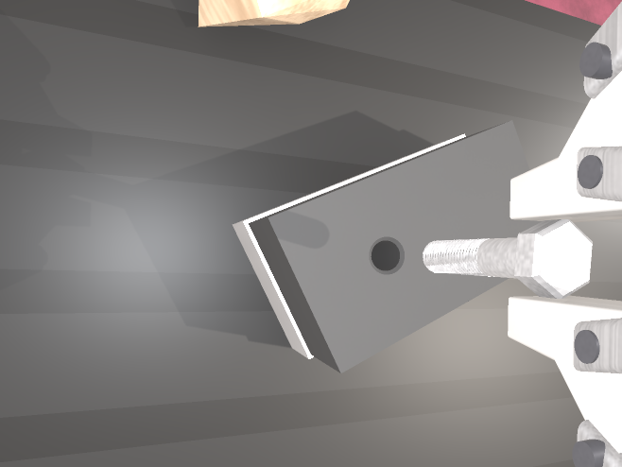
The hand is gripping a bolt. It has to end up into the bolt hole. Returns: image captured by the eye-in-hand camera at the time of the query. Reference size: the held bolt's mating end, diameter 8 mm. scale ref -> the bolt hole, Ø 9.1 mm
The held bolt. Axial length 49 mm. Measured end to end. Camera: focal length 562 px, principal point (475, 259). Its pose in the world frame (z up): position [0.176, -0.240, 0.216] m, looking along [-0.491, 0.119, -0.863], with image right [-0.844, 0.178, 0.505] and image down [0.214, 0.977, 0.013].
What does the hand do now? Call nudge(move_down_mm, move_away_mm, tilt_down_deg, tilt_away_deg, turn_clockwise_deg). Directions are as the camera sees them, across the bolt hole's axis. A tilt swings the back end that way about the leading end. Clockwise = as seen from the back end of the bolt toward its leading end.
nudge(0.0, 0.4, 0, 0, 0)

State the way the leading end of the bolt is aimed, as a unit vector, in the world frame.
[0.00, 0.00, -1.00]

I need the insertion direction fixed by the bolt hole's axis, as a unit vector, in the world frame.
[0.00, 0.00, -1.00]

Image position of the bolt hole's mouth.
(387, 255)

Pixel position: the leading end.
(436, 256)

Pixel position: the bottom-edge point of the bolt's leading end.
(436, 272)

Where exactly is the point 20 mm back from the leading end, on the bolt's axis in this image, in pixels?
(478, 257)

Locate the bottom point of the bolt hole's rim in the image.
(386, 271)

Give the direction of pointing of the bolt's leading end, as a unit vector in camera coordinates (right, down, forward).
[-0.51, -0.01, 0.86]

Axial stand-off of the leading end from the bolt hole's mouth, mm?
33.7 mm

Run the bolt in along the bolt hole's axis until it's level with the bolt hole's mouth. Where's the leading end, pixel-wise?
(385, 255)
